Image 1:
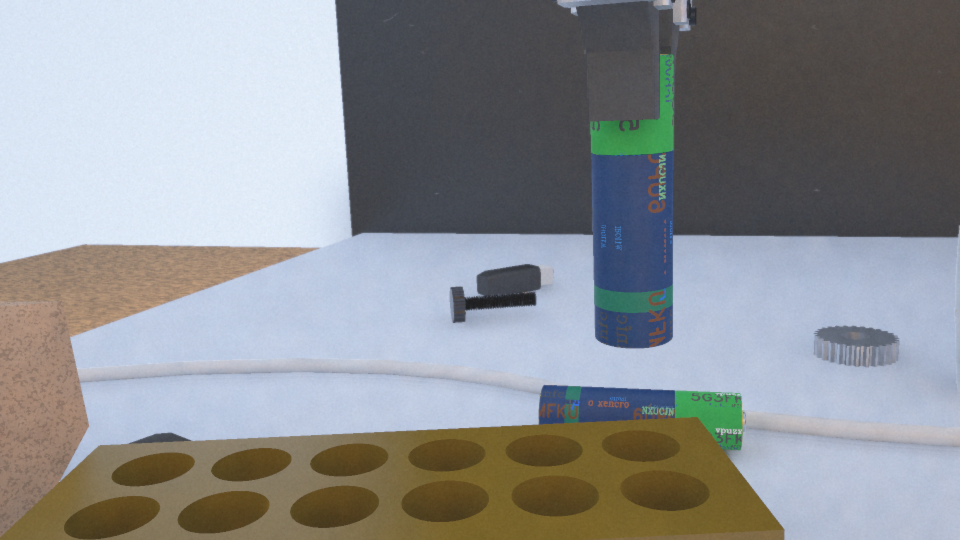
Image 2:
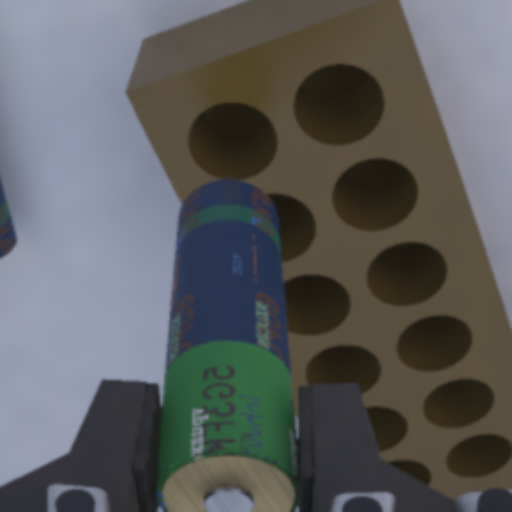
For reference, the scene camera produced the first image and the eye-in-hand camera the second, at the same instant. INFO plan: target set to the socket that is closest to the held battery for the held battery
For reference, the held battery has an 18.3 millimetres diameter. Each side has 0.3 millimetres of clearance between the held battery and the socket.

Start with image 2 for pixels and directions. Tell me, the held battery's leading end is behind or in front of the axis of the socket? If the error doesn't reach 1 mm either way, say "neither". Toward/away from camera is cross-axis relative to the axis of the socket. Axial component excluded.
Behind
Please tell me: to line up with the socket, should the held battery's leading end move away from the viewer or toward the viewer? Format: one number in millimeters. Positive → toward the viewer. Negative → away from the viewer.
2
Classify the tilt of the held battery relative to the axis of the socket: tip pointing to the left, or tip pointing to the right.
Left
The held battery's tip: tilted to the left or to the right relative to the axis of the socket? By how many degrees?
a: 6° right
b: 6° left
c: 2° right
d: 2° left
d
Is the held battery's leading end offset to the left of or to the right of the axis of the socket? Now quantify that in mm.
0 mm
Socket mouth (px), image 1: (640, 445)
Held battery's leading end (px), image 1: (633, 337)
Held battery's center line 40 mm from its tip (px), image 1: (632, 169)
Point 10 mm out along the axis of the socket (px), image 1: (640, 406)
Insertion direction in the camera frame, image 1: [0.04, 0.98, 0.19]
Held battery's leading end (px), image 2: (228, 220)
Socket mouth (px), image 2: (232, 142)
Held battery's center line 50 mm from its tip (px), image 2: (228, 415)
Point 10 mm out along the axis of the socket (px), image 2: (231, 166)
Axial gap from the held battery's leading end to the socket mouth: 27 mm
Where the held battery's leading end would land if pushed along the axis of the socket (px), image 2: (233, 148)
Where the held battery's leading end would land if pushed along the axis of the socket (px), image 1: (634, 444)
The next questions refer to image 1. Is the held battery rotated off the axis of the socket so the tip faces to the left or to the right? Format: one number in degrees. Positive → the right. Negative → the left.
0
